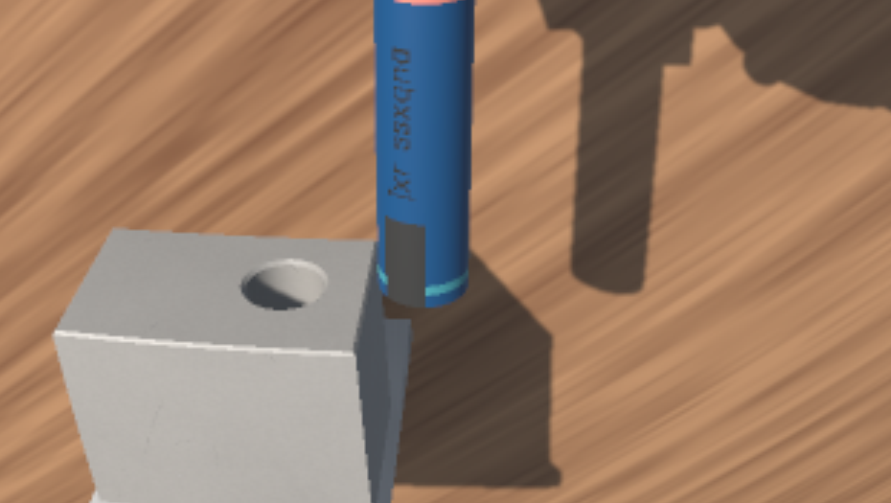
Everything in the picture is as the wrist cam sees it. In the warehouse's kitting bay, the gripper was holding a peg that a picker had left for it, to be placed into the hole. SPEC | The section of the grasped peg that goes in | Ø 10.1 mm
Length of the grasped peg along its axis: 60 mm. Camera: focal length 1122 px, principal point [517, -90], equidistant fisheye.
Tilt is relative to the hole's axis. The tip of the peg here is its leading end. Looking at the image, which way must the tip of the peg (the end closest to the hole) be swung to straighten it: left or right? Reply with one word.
right

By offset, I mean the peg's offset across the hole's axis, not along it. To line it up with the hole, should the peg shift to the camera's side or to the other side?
the other side

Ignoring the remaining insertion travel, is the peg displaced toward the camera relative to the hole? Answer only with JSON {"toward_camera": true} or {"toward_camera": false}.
{"toward_camera": true}

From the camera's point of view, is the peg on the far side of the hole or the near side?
The near side

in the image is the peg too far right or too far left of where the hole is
too far right
